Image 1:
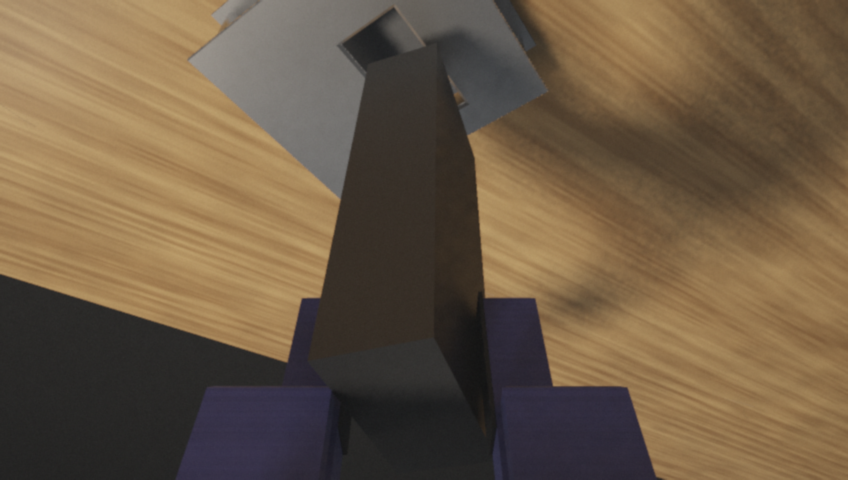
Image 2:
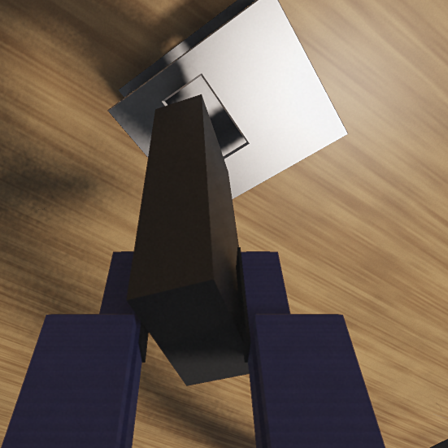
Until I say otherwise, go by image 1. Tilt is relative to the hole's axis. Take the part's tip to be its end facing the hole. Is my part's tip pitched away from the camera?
Yes.

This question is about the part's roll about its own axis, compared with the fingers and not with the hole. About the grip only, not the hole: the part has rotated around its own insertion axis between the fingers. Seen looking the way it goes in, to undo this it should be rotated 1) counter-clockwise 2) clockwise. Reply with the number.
2

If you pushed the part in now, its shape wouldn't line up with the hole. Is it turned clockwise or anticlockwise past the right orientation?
It's turned clockwise past it.

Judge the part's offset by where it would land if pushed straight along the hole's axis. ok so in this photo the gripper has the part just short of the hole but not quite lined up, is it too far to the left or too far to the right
too far to the right

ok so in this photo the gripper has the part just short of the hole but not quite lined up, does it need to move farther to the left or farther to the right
farther to the left

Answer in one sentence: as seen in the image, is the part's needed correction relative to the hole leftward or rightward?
Its needed correction is leftward.
